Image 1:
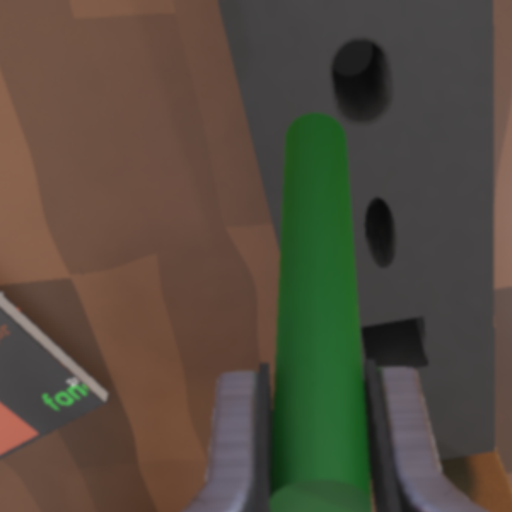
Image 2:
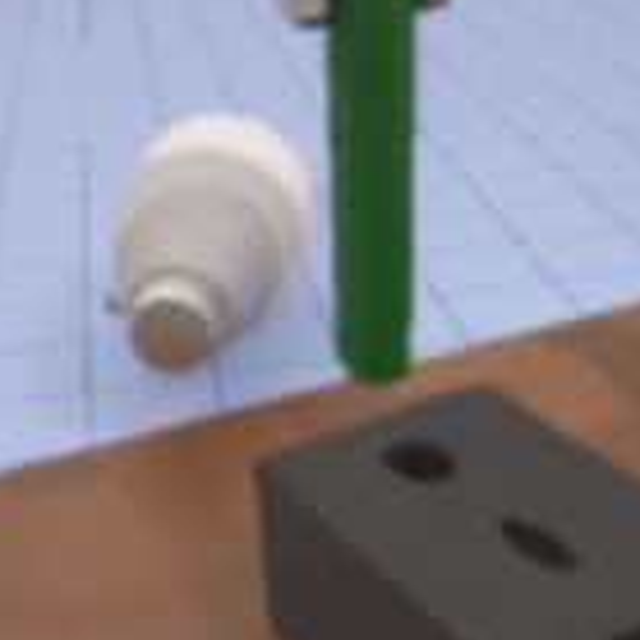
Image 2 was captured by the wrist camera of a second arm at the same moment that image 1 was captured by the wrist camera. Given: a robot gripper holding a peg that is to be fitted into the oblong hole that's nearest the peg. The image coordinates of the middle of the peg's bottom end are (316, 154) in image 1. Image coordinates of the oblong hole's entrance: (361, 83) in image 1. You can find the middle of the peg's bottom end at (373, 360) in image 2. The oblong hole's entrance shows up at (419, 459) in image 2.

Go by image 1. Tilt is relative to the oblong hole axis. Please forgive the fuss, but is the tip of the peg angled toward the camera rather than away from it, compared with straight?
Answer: Yes
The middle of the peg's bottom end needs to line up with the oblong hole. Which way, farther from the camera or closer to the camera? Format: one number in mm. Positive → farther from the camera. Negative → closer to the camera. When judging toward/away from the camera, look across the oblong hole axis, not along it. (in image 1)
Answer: -2.8
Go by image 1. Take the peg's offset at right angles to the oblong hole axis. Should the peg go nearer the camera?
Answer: Yes
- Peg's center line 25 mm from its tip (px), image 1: (317, 242)
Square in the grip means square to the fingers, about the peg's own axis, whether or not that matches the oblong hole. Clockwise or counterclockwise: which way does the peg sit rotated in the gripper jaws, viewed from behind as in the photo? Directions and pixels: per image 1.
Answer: Counterclockwise
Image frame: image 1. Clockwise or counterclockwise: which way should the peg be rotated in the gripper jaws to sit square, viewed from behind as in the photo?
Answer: Clockwise
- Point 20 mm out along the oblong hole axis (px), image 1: (371, 117)
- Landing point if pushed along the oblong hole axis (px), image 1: (311, 110)
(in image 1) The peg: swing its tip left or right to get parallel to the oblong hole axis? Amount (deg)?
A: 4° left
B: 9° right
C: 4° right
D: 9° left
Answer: A
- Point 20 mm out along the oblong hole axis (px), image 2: (417, 355)
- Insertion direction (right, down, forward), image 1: [-0.06, -0.66, 0.75]
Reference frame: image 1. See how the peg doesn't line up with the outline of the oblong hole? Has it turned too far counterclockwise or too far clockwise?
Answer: clockwise
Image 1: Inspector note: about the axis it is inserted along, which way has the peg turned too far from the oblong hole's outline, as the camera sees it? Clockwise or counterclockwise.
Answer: clockwise
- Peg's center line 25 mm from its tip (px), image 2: (371, 219)
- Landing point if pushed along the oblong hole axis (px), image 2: (378, 485)
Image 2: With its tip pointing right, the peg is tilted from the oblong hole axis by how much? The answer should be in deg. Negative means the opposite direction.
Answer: -2
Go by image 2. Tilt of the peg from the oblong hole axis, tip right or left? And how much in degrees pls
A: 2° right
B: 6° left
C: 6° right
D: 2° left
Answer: D
